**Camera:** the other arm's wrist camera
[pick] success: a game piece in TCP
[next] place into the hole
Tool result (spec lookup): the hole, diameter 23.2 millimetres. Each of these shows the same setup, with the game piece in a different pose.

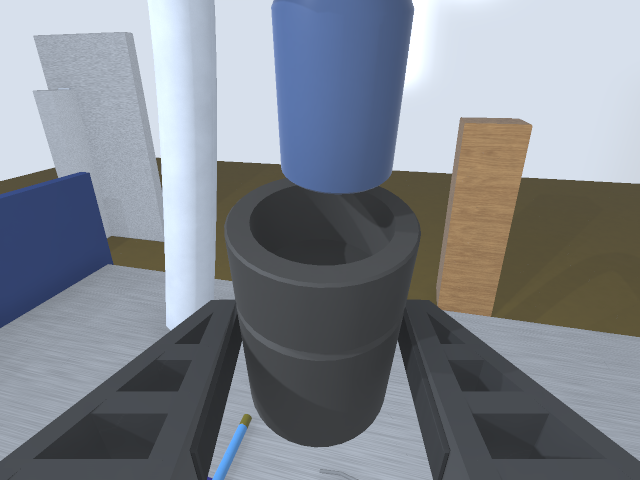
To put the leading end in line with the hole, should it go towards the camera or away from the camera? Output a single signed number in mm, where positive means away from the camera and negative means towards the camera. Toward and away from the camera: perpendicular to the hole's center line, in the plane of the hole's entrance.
-7
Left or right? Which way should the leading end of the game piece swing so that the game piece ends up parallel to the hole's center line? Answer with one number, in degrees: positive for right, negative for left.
-1

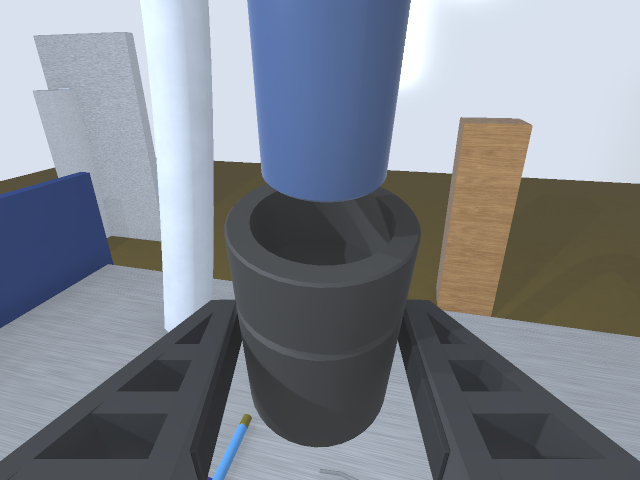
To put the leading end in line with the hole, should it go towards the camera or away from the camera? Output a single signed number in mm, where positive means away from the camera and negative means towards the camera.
0
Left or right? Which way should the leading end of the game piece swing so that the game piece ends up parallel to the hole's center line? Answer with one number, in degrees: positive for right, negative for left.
0

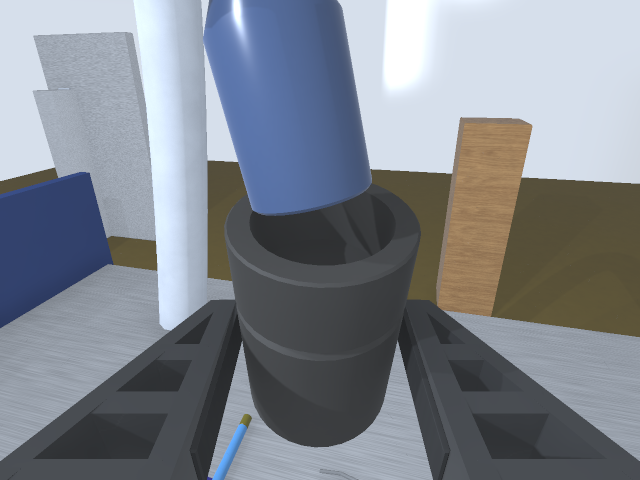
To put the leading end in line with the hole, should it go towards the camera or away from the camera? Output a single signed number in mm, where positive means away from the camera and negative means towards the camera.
1
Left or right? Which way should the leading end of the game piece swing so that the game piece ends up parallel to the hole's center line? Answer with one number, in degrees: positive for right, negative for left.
-14

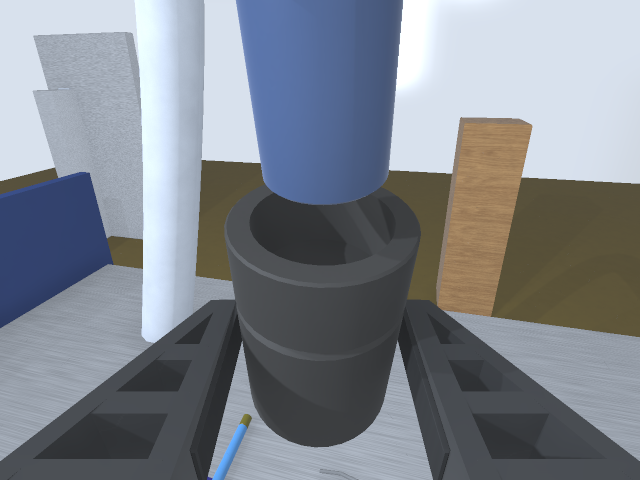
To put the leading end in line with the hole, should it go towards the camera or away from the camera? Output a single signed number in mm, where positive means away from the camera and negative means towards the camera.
0
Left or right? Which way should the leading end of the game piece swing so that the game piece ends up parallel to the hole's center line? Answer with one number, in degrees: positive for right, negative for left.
-3

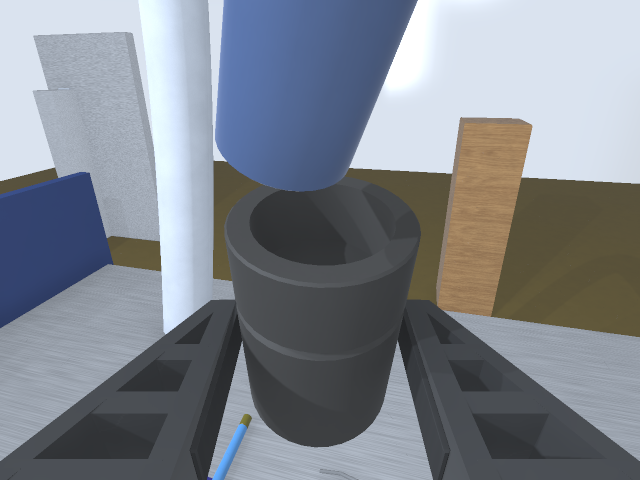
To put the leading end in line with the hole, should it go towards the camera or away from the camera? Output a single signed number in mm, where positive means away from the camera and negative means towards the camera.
2
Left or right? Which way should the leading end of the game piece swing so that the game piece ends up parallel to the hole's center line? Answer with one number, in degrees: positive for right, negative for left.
14

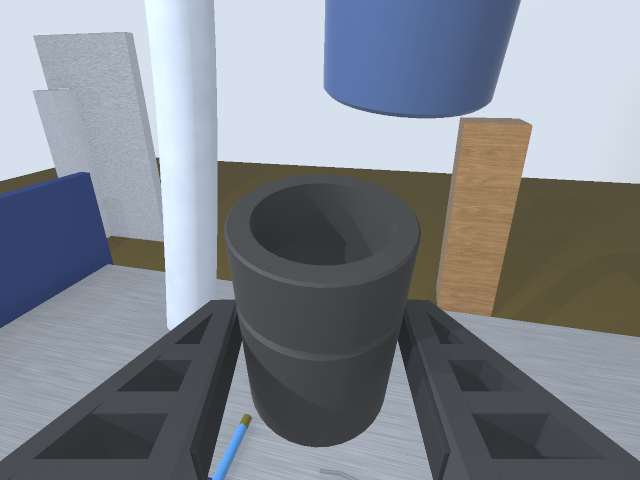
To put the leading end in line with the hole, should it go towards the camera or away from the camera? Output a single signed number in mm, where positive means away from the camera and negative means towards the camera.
6
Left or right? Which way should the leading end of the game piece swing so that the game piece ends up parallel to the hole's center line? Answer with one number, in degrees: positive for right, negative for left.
0

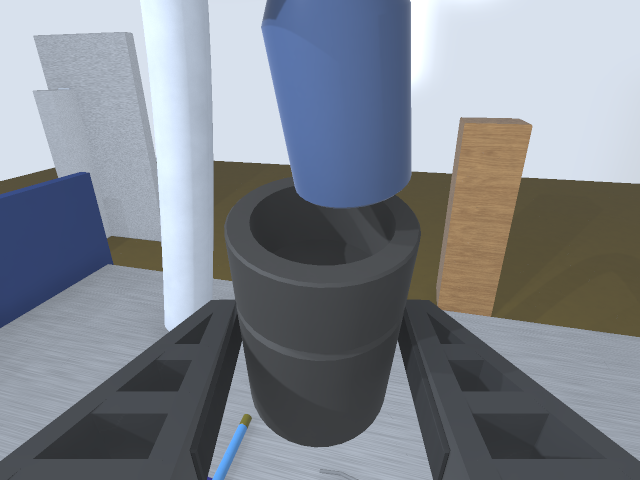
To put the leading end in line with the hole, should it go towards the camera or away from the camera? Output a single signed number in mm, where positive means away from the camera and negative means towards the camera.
-3
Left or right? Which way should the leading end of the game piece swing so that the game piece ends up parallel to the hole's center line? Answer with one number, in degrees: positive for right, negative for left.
-10

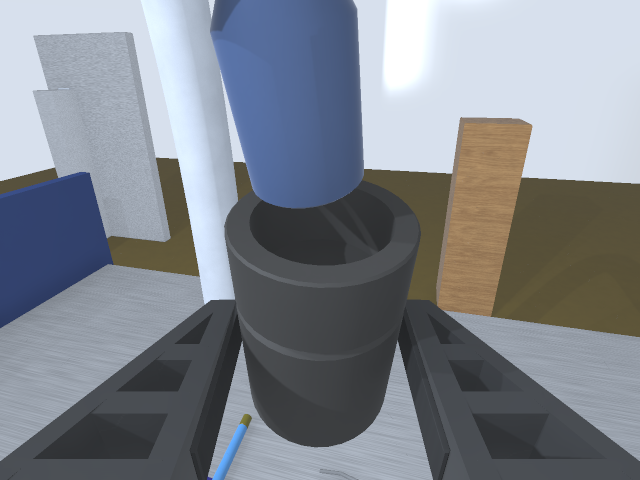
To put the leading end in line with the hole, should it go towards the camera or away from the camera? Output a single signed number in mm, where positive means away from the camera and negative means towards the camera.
-5
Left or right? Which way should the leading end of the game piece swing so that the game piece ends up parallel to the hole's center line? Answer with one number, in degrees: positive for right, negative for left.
-8
